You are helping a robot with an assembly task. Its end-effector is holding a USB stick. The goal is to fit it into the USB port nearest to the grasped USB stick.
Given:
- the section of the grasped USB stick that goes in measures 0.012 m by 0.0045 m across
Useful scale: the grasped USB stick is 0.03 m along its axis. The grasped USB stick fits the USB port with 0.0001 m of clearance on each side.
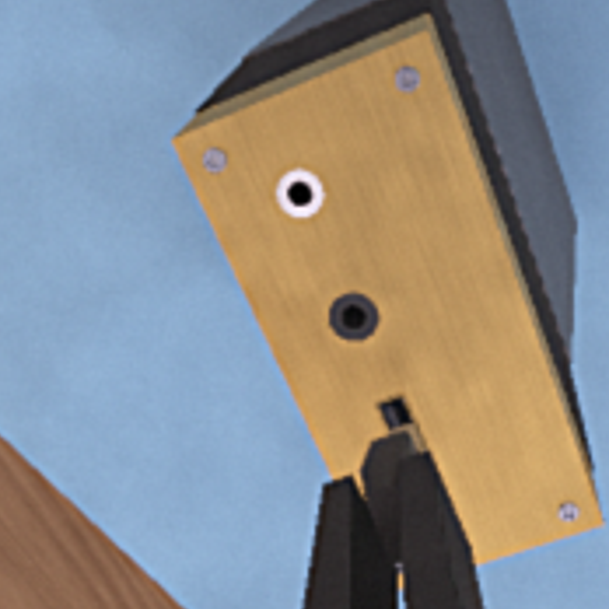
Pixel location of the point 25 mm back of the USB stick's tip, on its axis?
(397, 512)
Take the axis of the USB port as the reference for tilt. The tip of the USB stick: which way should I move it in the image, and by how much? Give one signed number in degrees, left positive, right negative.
5°
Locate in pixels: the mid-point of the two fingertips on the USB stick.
(398, 517)
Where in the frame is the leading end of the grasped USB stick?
(413, 457)
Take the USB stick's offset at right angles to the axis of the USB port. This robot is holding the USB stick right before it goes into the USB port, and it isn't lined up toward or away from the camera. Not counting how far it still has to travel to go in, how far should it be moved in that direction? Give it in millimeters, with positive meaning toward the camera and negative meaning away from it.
-2 mm
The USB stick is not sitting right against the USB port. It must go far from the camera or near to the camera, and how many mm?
Far from the camera, by 2 mm.
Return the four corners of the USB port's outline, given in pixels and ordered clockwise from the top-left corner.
(377, 404), (401, 396), (426, 452), (402, 460)
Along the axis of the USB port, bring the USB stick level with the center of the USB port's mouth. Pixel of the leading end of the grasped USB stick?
(415, 421)
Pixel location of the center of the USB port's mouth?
(402, 428)
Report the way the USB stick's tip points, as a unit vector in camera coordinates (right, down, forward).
[0.12, -0.41, 0.91]
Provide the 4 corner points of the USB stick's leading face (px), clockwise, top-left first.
(389, 429), (414, 422), (436, 484), (412, 491)
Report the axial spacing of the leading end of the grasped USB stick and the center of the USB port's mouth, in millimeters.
15 mm
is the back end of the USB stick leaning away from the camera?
no
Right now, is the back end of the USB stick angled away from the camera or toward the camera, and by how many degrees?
Toward the camera, 6 degrees
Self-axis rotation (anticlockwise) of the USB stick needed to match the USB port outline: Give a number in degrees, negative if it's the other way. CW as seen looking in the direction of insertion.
2
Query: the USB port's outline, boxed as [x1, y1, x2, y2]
[377, 396, 426, 460]
